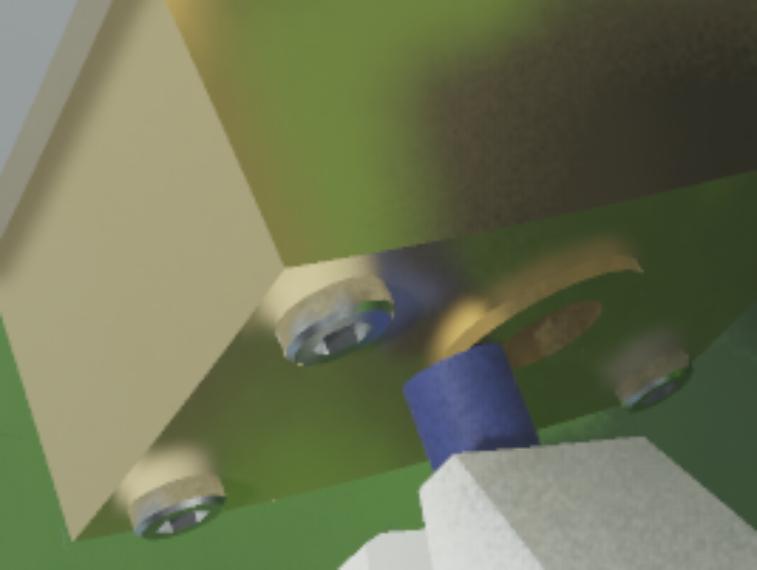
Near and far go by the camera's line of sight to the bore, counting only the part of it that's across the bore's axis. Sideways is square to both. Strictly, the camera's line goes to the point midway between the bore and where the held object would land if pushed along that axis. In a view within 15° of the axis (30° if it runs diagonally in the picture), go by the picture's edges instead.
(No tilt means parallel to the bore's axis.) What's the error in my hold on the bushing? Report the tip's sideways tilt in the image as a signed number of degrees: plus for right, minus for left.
3.2°
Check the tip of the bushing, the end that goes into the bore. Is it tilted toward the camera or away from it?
Toward the camera
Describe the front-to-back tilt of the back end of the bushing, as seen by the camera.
Leaning away from the camera
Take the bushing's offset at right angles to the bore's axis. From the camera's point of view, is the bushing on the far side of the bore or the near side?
The near side
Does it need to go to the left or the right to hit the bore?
right
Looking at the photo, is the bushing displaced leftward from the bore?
Yes
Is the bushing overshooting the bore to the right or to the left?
left
